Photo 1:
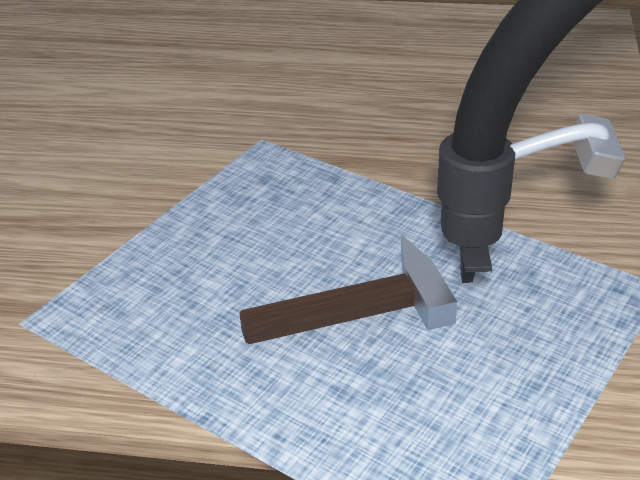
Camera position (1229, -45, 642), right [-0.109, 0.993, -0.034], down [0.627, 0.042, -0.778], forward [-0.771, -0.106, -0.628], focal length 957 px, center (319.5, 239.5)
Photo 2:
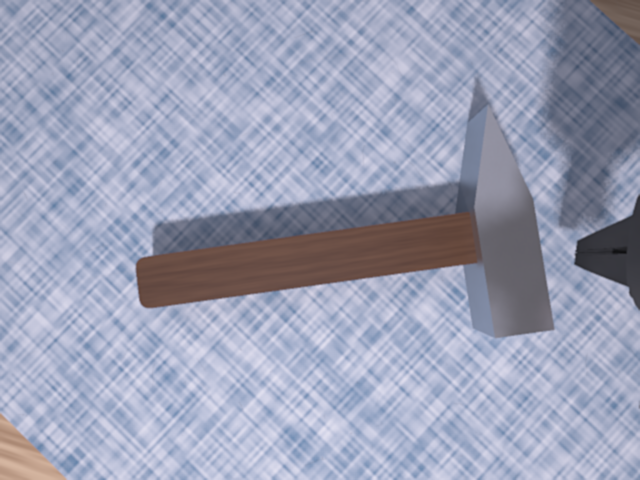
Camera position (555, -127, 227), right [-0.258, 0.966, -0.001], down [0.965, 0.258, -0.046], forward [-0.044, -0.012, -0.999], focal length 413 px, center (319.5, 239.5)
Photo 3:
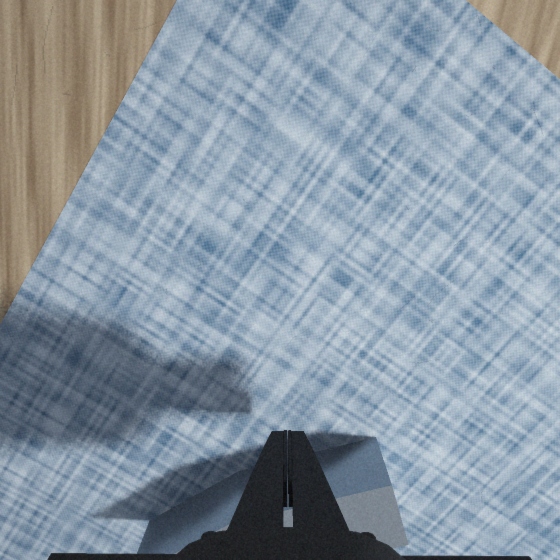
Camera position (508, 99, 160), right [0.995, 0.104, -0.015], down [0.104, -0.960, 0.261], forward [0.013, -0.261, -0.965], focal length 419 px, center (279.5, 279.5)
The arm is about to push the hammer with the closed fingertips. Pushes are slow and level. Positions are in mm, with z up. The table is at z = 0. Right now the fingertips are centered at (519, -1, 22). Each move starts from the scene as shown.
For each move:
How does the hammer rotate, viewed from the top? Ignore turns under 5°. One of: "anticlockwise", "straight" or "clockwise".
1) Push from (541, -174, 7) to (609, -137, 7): anticlockwise
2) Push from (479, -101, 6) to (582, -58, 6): anticlockwise
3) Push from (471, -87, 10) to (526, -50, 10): straight
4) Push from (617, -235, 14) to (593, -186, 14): straight
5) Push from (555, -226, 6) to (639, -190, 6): anticlockwise
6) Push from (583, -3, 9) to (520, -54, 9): straight
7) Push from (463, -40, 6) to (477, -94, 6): anticlockwise
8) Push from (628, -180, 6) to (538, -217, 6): clockwise
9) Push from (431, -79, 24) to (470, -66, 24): straight
